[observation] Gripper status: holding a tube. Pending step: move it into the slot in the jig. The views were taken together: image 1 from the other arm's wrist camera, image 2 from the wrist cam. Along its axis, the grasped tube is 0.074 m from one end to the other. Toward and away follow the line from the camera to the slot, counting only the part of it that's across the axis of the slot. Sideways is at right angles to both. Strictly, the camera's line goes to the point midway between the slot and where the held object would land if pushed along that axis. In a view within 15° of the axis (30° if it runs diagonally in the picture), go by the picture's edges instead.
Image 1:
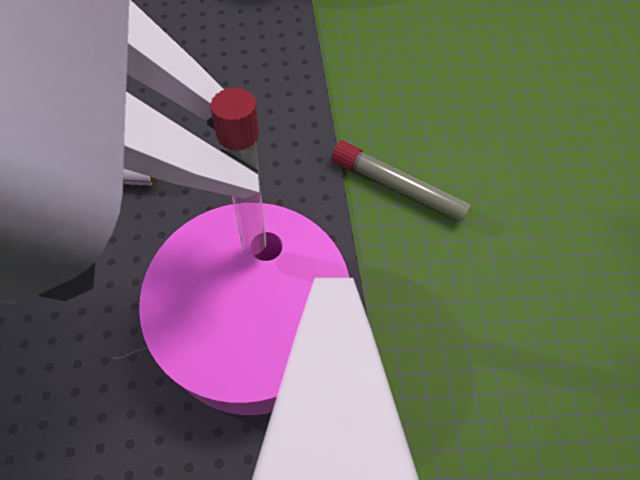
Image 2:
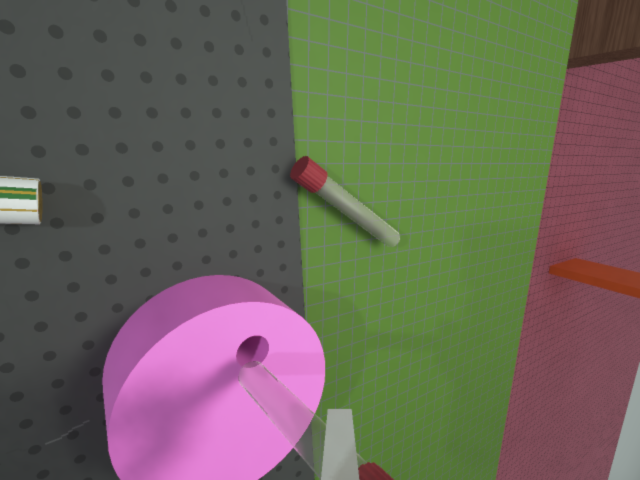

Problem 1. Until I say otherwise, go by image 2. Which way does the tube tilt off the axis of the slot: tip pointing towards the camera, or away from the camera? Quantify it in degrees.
4° away
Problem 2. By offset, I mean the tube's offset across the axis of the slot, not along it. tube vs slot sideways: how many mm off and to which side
5.3 mm, left
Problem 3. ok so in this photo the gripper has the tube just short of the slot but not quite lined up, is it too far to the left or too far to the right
too far to the left
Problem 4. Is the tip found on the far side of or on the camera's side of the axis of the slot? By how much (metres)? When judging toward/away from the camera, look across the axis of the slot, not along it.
0.0005 m to the far side
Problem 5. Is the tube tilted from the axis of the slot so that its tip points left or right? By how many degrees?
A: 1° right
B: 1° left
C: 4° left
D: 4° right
C
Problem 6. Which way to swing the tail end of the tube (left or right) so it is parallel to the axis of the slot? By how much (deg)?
4° left
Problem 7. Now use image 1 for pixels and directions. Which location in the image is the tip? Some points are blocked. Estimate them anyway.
(253, 244)
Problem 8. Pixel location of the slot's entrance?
(266, 246)
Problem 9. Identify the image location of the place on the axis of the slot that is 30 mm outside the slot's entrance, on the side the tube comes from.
(260, 210)
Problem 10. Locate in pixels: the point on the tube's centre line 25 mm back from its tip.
(248, 207)
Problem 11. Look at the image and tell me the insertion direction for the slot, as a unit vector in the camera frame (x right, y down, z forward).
[-0.02, 0.44, 0.90]
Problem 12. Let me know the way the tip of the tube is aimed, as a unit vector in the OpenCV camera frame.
[-0.04, 0.53, 0.85]
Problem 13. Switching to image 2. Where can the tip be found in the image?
(250, 373)
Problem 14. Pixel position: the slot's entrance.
(253, 351)
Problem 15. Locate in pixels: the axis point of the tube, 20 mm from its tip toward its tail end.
(275, 399)
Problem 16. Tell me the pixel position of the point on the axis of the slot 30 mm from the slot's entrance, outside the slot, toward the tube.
(289, 395)
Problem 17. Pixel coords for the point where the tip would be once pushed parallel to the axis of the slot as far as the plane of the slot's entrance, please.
(242, 362)
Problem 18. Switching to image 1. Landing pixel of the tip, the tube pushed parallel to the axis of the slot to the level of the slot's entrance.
(255, 253)
